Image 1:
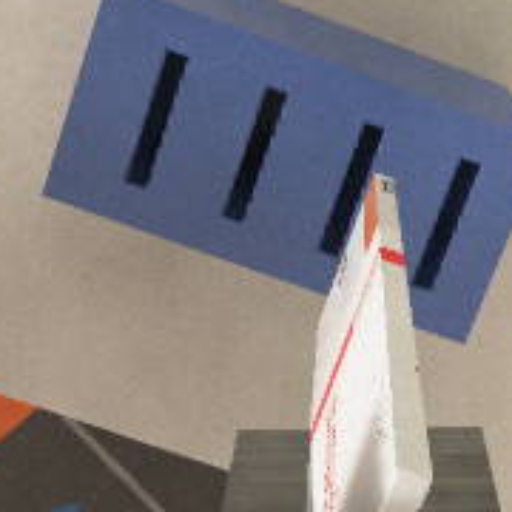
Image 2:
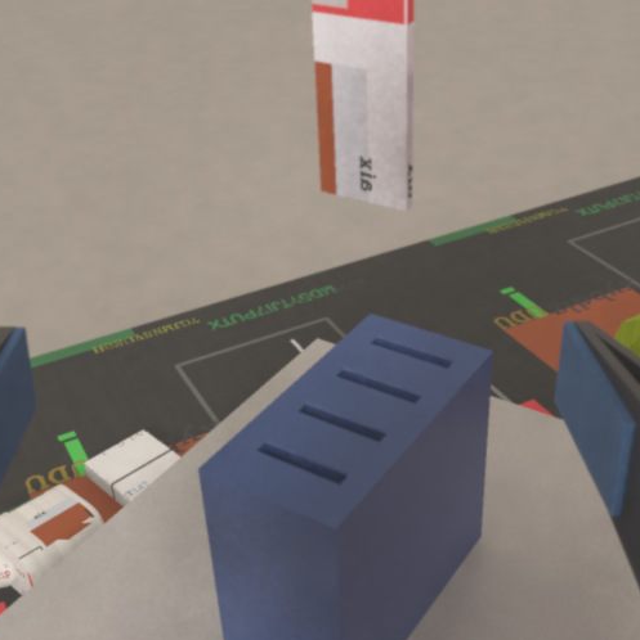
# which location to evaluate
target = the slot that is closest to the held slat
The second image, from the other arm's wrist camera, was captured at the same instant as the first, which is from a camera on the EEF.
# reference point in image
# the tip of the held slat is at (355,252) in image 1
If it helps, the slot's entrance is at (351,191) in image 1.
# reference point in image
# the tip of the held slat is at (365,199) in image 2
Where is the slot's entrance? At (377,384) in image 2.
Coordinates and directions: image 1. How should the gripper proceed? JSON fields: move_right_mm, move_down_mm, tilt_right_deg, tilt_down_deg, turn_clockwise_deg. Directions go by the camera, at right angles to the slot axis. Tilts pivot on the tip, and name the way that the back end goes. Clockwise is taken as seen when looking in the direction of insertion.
{"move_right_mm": -0.5, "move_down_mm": 1.9, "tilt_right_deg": 0, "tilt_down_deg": 0, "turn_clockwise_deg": 0}
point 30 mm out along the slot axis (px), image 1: (350,242)
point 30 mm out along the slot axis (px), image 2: (376,261)
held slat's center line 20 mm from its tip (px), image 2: (363,97)
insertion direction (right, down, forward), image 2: [0.05, 0.83, 0.56]
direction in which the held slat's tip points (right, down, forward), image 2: [0.05, 0.83, 0.56]
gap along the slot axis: 42.8 mm
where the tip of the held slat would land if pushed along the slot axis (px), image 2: (369,382)
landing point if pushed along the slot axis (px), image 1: (354,178)
